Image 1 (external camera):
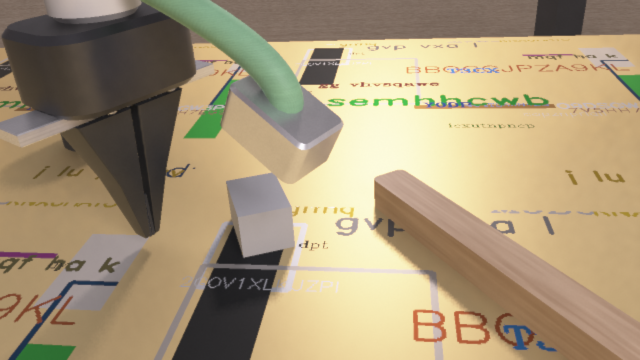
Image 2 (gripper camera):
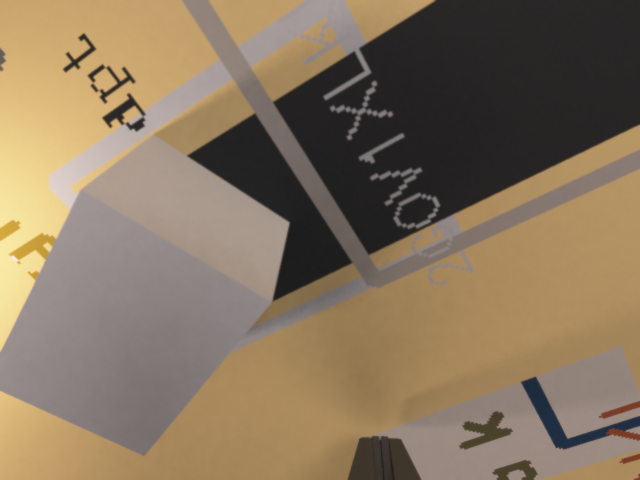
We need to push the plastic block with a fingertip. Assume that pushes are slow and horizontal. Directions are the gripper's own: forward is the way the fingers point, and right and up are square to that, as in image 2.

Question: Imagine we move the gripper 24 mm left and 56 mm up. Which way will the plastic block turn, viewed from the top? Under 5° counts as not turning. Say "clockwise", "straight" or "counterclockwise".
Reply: counterclockwise
